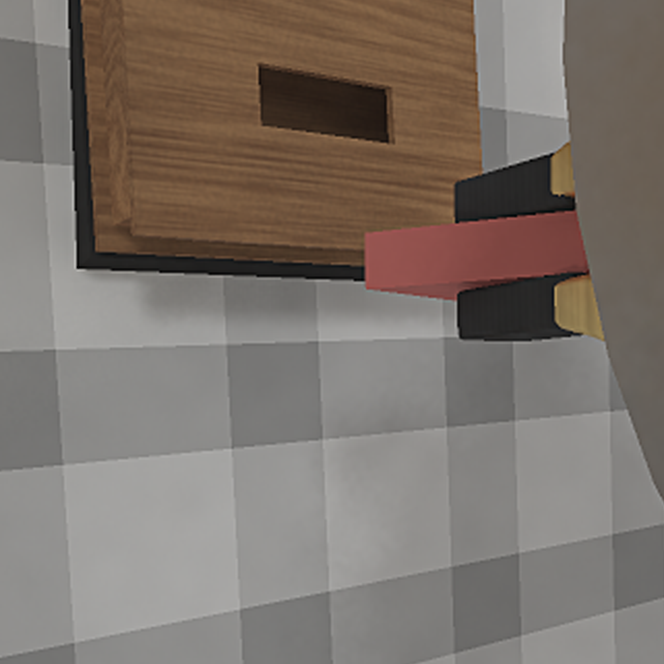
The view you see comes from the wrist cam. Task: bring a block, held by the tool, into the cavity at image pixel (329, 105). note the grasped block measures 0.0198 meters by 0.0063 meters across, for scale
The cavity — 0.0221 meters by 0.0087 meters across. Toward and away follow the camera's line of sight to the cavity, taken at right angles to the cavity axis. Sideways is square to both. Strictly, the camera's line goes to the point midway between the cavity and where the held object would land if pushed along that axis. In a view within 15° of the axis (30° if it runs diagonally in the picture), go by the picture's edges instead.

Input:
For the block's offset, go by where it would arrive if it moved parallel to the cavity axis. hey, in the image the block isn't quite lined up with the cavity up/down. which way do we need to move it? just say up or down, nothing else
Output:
up
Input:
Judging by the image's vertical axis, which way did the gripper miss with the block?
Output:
Down
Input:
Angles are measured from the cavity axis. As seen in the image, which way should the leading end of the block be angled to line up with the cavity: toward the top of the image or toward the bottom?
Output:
bottom
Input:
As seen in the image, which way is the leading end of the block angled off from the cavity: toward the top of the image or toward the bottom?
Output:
top
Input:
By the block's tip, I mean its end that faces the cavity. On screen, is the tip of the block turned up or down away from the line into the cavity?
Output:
up
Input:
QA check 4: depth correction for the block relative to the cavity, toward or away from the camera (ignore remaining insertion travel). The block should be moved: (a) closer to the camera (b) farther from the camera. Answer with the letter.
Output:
b
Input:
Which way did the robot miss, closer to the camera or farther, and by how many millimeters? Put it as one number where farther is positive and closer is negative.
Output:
-16 mm
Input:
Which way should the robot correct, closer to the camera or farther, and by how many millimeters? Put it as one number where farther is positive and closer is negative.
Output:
+16 mm
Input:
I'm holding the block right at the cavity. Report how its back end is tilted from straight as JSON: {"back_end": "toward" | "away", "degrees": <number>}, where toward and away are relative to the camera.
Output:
{"back_end": "away", "degrees": 18}
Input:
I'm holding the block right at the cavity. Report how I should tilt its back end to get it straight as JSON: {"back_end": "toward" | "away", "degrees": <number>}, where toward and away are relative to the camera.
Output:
{"back_end": "toward", "degrees": 18}
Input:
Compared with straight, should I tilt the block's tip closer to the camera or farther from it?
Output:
Farther from the camera.
